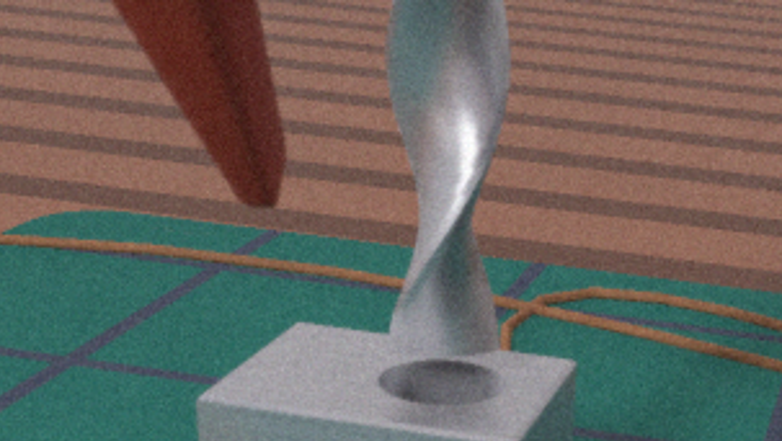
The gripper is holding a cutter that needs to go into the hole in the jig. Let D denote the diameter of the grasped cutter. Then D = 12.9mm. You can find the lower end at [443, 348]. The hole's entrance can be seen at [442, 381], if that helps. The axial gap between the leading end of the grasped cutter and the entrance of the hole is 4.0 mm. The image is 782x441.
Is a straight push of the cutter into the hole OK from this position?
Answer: Yes. It's lined up and straight, so push it straight in.
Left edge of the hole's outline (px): [377, 379]
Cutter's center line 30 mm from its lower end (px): [447, 68]
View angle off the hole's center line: 69°
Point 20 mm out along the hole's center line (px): [444, 205]
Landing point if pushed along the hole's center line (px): [443, 381]
